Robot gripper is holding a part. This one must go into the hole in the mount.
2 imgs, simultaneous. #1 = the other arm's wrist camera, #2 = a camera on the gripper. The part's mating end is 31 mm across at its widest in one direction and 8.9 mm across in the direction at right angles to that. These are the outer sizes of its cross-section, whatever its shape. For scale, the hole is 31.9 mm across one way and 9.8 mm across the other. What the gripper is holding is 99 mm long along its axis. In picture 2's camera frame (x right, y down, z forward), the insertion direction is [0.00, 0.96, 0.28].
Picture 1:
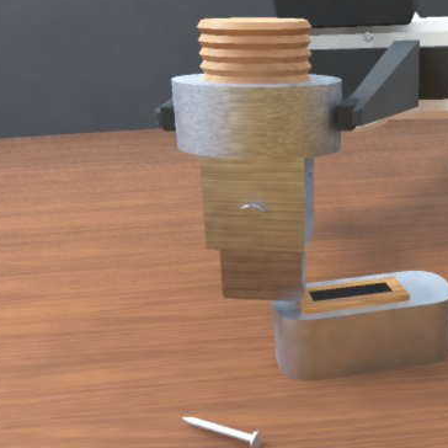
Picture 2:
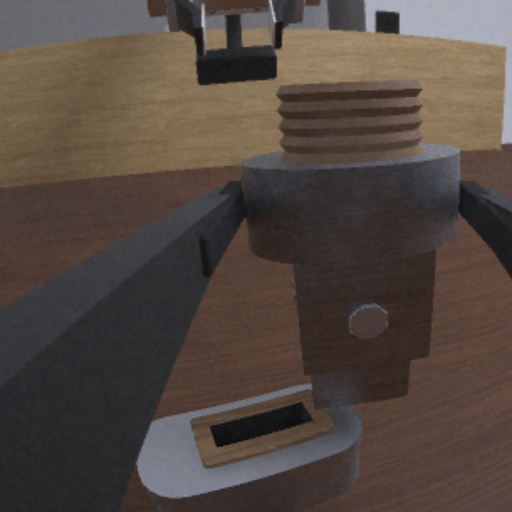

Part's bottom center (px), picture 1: (264, 295)
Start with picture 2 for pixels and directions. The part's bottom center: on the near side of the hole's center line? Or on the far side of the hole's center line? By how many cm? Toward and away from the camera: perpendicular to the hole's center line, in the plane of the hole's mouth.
Far side, 1.08 cm
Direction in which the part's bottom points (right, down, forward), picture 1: [0.00, 0.90, 0.44]
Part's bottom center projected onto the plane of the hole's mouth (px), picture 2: (359, 399)
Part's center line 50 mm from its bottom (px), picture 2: (356, 263)
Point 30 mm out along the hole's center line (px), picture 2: (251, 352)
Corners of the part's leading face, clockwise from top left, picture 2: (314, 392), (398, 381), (405, 396), (316, 409)
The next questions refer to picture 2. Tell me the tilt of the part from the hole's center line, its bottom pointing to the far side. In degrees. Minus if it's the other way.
-0.9
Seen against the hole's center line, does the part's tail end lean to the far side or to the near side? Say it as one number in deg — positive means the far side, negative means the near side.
0.9
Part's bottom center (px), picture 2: (359, 395)
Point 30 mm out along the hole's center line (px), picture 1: (348, 218)
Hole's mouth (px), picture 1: (350, 291)
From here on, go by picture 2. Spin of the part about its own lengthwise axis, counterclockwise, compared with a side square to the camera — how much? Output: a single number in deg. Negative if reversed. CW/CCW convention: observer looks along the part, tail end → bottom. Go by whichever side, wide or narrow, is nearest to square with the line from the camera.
10.5
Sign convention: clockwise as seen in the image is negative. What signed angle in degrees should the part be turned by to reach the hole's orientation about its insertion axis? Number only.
18.5
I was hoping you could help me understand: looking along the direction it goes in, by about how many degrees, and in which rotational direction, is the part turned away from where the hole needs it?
18.5° clockwise
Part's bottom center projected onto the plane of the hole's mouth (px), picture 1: (265, 299)
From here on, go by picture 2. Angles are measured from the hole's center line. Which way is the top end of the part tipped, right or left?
It's tipped left.
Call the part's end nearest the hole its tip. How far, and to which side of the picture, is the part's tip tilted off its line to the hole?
2.7° to the right
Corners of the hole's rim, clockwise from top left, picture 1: (308, 291), (385, 282), (392, 291), (313, 301)
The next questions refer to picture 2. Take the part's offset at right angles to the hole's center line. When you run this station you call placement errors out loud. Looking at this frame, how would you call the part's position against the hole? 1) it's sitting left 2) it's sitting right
2
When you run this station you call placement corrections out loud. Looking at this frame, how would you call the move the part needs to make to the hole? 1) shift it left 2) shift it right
1
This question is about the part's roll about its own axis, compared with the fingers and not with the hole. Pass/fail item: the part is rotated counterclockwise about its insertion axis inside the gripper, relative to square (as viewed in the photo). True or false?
True
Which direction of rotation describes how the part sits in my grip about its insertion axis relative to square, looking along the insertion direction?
Counterclockwise
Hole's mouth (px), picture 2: (261, 424)
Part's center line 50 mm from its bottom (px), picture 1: (259, 168)
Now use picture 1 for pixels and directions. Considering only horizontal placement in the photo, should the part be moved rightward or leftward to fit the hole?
It should be moved rightward.
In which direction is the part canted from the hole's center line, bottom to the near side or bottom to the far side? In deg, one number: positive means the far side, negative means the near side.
1.4
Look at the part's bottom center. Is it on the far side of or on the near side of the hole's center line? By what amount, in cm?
Near side, 0.34 cm
